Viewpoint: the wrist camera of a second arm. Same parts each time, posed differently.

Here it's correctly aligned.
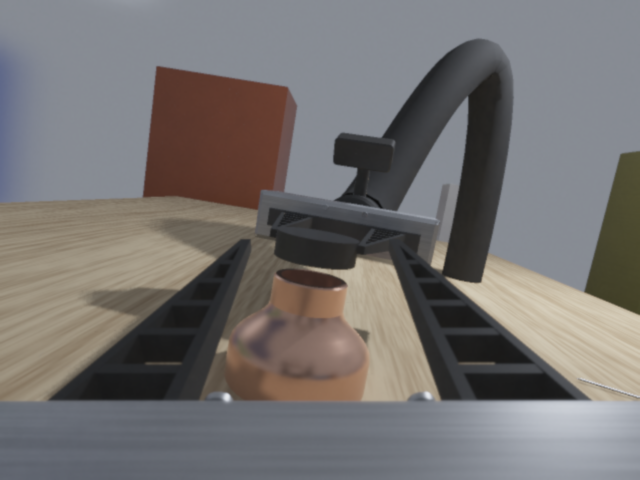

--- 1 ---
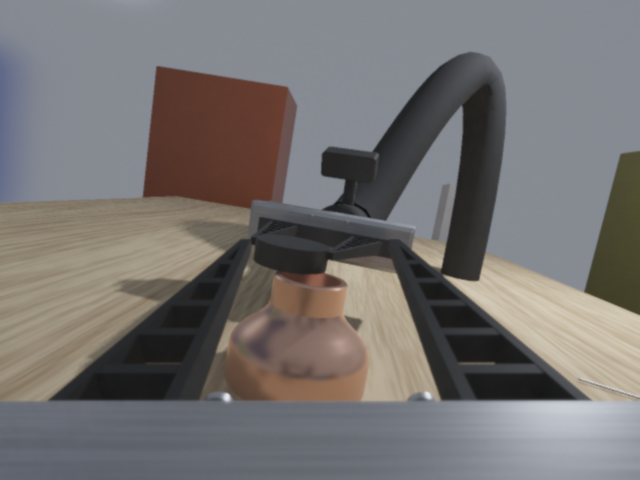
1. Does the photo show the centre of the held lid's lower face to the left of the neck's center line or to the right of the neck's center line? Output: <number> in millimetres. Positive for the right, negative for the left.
-15
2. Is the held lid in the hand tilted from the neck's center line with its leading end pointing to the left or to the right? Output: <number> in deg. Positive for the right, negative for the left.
-0.4
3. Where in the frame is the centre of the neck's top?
(311, 277)

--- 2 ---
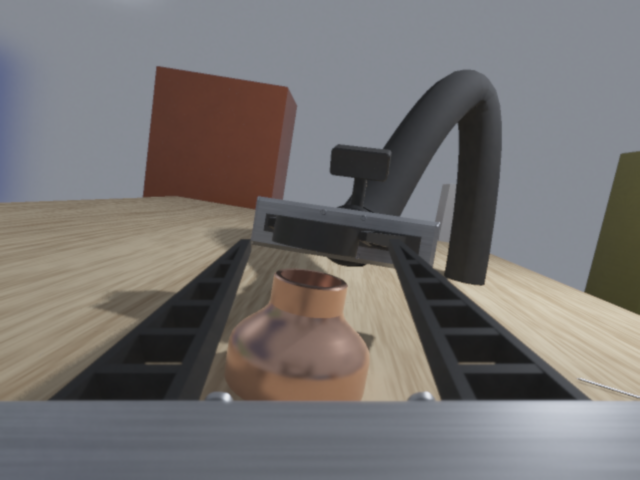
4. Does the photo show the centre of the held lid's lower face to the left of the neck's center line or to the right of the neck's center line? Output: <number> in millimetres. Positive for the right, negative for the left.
-1
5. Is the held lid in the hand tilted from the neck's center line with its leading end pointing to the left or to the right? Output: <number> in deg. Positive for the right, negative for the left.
-1.5
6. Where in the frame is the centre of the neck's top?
(311, 277)

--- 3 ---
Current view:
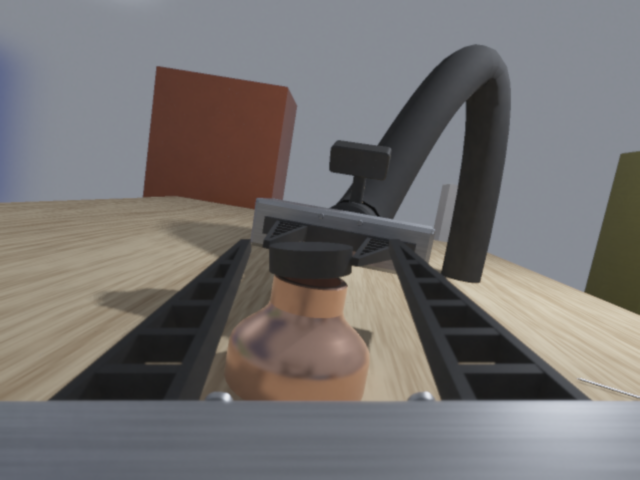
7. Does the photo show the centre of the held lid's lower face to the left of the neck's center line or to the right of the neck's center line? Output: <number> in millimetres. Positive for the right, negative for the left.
-1
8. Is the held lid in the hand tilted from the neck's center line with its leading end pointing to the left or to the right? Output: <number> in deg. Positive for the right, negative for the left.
8.0
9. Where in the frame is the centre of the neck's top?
(311, 277)

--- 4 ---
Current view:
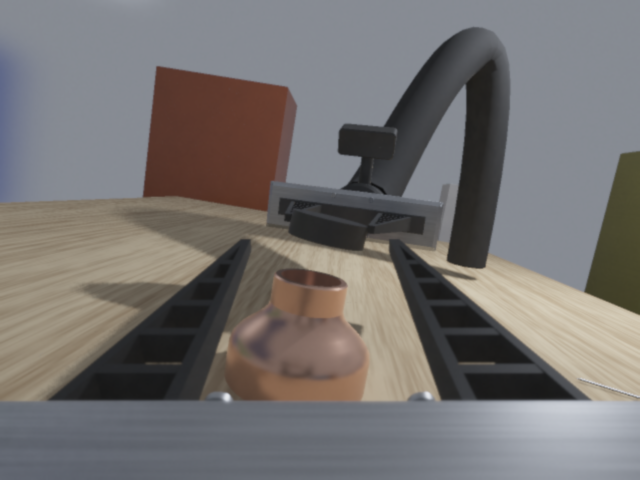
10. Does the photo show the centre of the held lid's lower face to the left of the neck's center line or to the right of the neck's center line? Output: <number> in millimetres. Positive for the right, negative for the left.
5
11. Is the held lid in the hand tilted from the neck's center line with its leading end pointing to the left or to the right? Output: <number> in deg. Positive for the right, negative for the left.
-4.0
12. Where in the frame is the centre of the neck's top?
(311, 277)

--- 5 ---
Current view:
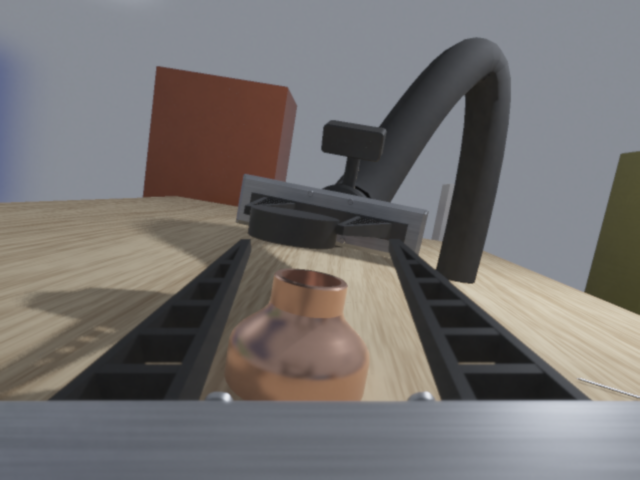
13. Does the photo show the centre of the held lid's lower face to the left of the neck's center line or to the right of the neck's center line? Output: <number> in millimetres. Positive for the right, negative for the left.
-15
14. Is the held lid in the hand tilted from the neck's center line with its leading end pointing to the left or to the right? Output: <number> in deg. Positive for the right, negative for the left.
0.0
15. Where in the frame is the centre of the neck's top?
(311, 277)

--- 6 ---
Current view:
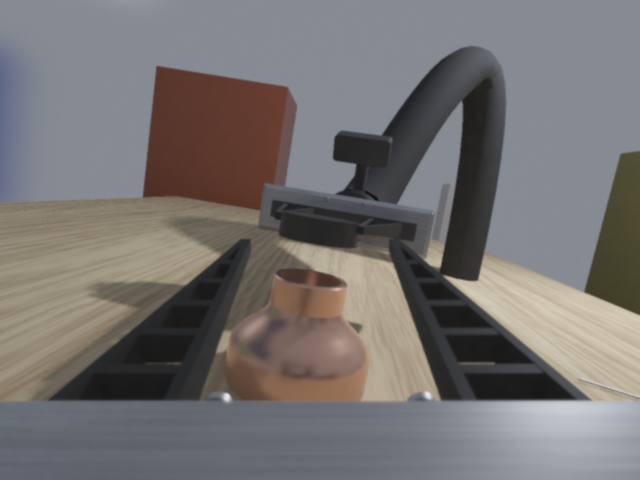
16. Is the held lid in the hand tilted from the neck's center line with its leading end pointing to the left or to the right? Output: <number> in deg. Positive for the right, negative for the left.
0.1
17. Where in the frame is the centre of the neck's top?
(311, 277)
